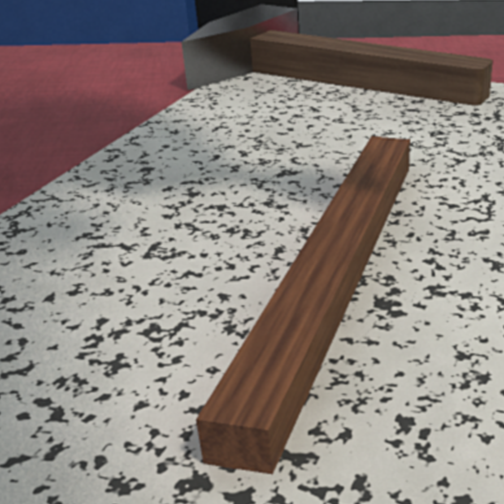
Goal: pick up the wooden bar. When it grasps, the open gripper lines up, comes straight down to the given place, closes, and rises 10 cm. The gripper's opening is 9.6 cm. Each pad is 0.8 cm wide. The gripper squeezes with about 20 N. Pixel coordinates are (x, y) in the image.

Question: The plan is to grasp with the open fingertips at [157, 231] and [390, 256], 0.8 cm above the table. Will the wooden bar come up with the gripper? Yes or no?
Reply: Yes
